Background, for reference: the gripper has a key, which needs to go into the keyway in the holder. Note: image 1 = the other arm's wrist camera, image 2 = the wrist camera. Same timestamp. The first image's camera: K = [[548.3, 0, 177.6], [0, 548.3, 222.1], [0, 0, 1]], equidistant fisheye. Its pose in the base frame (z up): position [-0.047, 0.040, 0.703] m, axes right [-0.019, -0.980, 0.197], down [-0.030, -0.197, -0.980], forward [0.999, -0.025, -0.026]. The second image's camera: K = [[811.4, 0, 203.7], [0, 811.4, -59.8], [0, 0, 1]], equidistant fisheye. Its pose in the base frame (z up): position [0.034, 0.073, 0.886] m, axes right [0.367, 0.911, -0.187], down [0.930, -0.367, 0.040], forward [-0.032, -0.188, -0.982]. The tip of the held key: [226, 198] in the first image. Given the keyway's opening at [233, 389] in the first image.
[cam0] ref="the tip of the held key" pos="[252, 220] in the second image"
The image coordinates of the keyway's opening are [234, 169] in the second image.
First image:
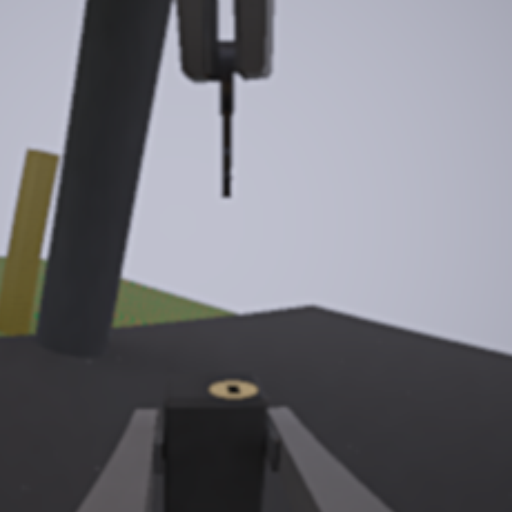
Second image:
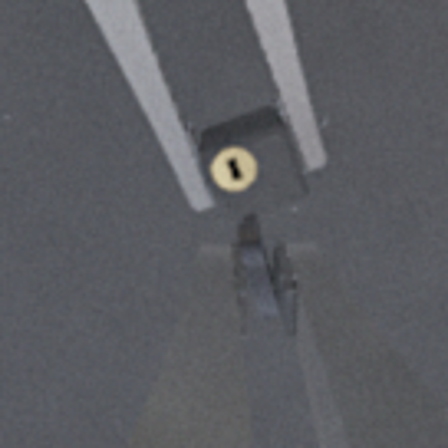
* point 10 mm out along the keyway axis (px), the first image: [234, 353]
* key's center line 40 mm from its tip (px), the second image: [261, 284]
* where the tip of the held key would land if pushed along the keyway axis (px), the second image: [242, 168]

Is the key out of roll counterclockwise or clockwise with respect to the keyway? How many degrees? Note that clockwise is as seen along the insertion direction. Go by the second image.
Hard to tell from this view: probably between 34° clockwise and 2° counterclockwise. A closer look or another angle would help.
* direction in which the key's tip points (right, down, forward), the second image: [0.01, 0.03, 1.00]
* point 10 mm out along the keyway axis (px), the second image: [235, 177]
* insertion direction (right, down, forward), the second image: [0.00, 0.03, 1.00]
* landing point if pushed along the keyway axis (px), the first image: [224, 388]

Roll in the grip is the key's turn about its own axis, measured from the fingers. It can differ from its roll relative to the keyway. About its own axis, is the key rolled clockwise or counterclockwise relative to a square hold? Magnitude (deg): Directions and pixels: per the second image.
Unclear from this view: probably between 15° clockwise and 21° counterclockwise. A closer look or another angle would help.

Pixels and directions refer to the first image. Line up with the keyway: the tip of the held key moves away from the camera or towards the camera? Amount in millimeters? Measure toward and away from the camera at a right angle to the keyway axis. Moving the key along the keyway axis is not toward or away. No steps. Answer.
0 mm
